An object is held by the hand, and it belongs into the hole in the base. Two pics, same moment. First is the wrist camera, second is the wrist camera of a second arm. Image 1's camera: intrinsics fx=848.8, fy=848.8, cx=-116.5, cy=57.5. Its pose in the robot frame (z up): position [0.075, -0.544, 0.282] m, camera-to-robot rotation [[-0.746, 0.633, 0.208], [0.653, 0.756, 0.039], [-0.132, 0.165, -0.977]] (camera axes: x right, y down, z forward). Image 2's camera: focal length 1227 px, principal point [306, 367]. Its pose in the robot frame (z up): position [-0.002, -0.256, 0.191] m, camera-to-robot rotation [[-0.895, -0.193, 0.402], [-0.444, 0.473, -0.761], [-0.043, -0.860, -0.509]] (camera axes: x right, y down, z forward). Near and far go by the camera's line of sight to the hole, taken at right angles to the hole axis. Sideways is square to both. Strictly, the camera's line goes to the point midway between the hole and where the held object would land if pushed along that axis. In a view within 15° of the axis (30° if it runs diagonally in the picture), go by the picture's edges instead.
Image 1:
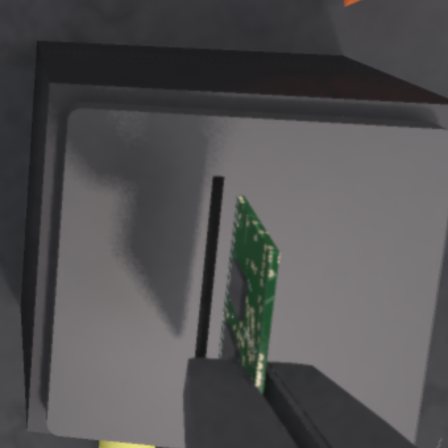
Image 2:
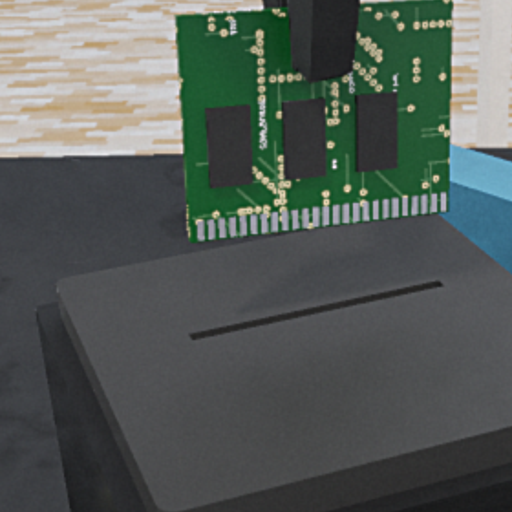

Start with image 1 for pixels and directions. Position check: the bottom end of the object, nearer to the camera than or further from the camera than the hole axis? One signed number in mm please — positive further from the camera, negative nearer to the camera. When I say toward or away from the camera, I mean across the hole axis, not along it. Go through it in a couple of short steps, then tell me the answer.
Image 1: leading end at [227, 307], hole at [208, 279]
Image 2: leading end at [322, 226], hole at [319, 309]
Let g be the gap along the axis, d the offset away from image 1's camera, and s the offset to the right in image 1
s ≈ 0.7 mm
In image 1 it looks 6.8 mm out along the axis: 0.45 g + 0.89 d = 6.8
In image 2 it looks 15.5 mm out along the axis: 0.88 g - 0.37 d - 0.28 s = 15.5
Solving: g = 17.4 mm, d = -1.1 mm
Answer: -1.1
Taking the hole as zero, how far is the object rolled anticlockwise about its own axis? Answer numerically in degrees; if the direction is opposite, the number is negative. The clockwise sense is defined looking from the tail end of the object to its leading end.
-1
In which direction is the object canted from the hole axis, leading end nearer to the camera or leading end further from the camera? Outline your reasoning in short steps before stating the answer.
If it were straight, the object would be seen about 29° from end-on
It's seen about 22° from end-on
Its tail end leans 29 - 22 = 7° nearer to the camera, so its leading end points further from the camera
Answer: further
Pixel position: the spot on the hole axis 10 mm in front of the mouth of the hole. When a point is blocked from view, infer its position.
[218, 298]
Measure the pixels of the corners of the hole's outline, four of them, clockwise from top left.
[212, 175], [224, 176], [203, 379], [192, 378]
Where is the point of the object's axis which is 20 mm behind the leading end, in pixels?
[241, 345]
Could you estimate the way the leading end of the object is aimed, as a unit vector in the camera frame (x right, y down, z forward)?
[0.25, -0.09, 0.96]
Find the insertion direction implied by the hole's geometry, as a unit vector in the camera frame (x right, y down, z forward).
[0.13, -0.16, 0.98]
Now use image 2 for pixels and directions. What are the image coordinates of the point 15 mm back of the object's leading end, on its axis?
[320, 147]
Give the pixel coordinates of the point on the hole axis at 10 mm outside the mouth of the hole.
[318, 262]
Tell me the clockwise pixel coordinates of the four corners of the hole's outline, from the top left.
[188, 334], [438, 280], [444, 285], [192, 340]
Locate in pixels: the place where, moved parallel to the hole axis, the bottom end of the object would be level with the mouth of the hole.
[325, 308]
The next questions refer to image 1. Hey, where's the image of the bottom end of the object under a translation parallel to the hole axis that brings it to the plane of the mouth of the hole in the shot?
[208, 275]
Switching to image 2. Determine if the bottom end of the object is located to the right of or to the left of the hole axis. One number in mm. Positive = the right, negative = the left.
1.1
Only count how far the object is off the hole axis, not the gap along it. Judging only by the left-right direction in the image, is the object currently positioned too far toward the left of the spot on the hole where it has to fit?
No
